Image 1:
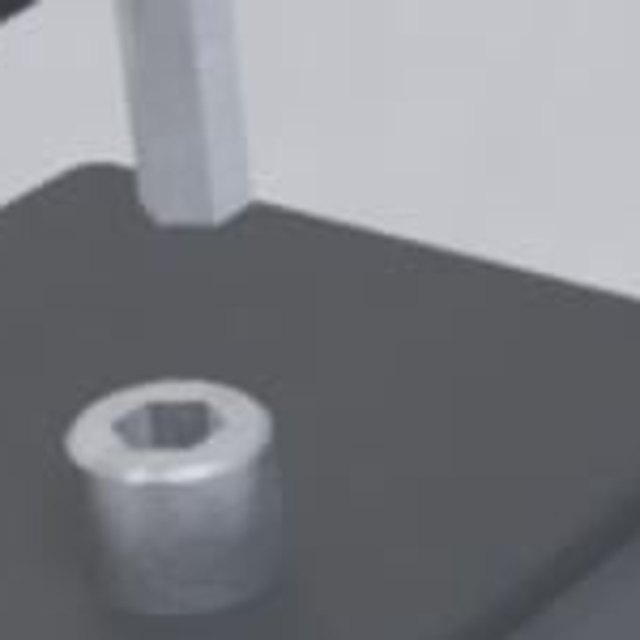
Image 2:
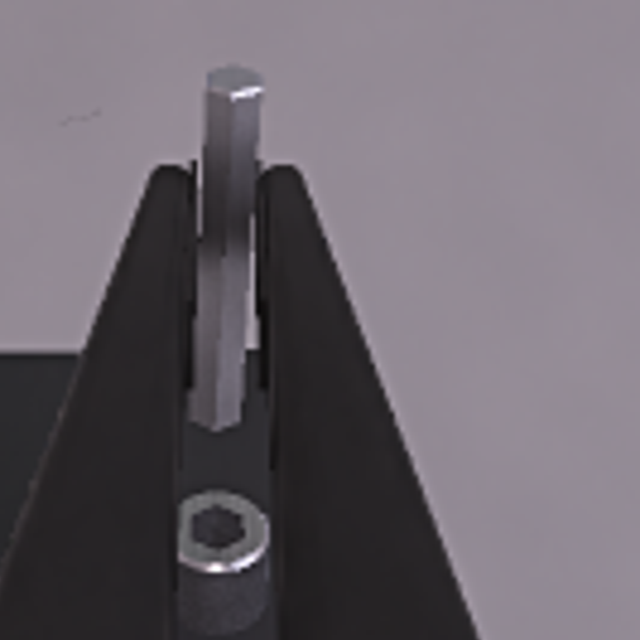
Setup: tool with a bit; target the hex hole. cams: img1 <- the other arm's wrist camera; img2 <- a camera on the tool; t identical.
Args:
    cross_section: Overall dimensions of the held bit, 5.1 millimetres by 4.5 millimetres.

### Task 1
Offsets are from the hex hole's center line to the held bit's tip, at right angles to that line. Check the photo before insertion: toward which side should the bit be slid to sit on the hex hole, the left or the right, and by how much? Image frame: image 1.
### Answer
The left, 2 mm

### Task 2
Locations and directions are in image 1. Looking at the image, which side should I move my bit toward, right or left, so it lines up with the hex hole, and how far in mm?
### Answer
Left, 2 mm

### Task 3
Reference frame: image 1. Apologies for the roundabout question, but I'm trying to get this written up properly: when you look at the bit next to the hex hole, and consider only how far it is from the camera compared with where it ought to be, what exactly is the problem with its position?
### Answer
It's too far from the camera

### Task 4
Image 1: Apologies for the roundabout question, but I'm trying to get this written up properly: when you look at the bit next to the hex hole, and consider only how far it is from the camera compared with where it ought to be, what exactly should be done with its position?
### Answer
Move it closer to the camera
